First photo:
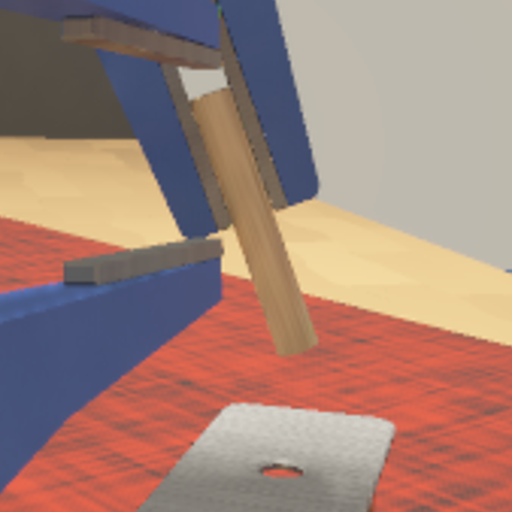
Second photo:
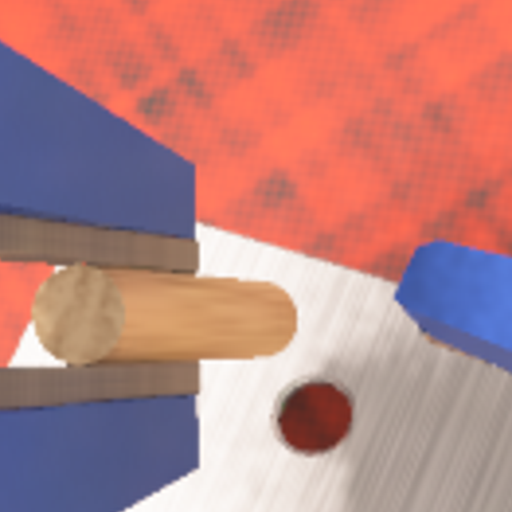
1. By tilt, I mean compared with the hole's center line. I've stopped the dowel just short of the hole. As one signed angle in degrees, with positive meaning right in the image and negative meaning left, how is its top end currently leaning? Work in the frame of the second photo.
-3°
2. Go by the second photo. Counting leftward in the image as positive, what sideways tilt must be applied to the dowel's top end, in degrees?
-3°
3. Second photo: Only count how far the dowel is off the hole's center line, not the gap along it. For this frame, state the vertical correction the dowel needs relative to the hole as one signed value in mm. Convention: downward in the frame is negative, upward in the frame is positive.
-1.9 mm
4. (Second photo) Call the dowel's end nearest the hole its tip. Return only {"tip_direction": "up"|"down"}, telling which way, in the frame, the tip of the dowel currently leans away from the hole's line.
{"tip_direction": "up"}
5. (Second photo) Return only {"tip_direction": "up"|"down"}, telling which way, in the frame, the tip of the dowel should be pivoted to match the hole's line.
{"tip_direction": "down"}
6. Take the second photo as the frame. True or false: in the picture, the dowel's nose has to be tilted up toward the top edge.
False
